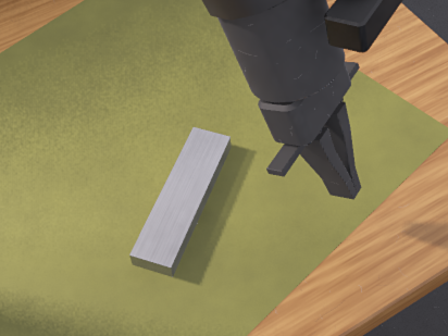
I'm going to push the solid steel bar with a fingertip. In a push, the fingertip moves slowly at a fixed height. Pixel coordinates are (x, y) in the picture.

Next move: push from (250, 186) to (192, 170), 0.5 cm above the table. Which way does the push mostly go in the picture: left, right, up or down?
left

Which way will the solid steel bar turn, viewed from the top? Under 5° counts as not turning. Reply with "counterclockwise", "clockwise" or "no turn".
counterclockwise
